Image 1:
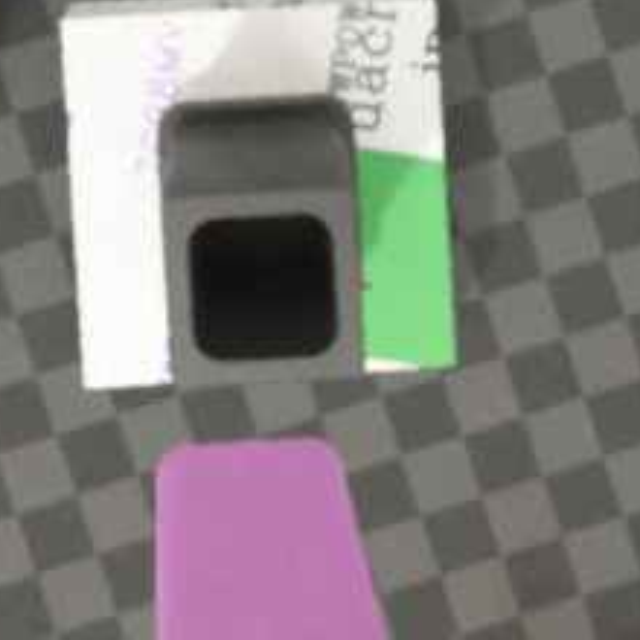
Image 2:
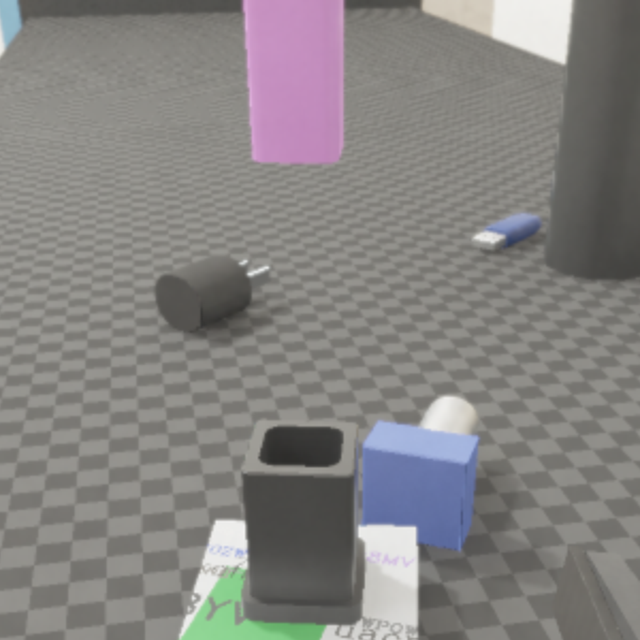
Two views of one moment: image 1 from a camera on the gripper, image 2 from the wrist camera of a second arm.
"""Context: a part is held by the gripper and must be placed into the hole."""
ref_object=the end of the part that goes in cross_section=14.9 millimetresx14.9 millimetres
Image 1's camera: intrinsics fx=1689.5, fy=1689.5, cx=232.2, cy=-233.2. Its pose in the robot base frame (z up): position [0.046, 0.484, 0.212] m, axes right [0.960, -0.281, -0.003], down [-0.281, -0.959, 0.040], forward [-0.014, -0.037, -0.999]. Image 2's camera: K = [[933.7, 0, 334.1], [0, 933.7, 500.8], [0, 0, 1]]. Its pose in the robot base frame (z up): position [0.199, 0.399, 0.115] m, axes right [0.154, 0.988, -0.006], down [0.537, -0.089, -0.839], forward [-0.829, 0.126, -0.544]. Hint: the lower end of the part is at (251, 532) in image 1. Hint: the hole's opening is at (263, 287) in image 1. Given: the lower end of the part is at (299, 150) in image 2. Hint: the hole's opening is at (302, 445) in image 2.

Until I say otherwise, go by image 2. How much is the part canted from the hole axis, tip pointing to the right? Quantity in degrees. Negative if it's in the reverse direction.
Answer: 0
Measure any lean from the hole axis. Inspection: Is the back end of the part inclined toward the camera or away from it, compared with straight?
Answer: The back end is inclined 3° toward the camera.
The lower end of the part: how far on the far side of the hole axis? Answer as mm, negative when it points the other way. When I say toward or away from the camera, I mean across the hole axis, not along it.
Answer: 2
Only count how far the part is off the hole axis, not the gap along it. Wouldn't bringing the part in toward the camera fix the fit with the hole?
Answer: Yes
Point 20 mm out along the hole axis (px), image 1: (265, 354)
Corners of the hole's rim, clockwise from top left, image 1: (185, 219), (332, 210), (340, 355), (194, 364)
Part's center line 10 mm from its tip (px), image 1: (259, 597)
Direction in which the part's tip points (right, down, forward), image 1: [-0.05, -0.03, 1.00]
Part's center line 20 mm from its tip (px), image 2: (295, 25)
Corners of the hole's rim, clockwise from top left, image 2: (267, 425), (345, 427), (340, 467), (256, 465)
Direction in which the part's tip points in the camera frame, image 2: [0.01, 0.81, 0.59]
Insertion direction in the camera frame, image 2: [0.01, 0.84, 0.54]
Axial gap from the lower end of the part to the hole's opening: 59 mm
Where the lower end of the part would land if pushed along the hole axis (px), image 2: (306, 441)
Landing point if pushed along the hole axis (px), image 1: (247, 281)
